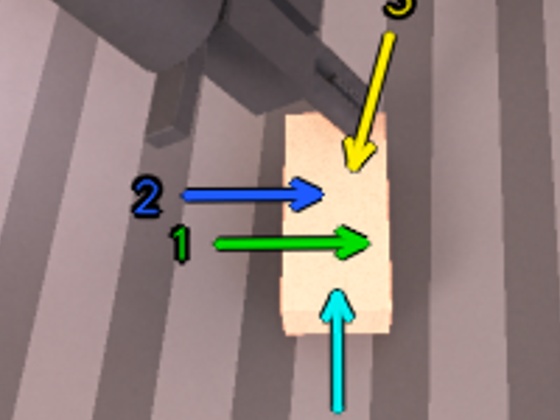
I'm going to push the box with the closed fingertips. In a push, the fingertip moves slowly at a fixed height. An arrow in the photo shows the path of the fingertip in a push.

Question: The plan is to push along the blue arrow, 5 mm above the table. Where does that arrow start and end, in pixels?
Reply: From (186, 195) to (317, 194)

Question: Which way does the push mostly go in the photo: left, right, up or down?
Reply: right

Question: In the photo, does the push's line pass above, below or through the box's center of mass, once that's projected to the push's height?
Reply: Above it

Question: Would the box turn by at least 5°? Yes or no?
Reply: Yes
